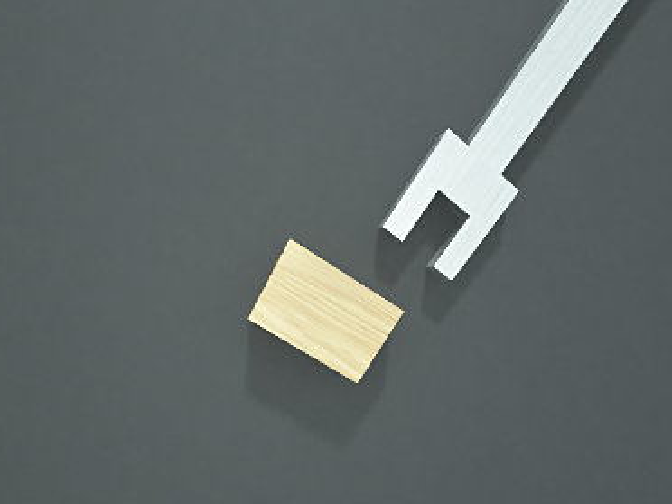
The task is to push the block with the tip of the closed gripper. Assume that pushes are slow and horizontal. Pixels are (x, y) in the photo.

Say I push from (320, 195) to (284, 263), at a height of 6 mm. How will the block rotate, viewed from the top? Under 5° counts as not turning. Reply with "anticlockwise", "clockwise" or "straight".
anticlockwise
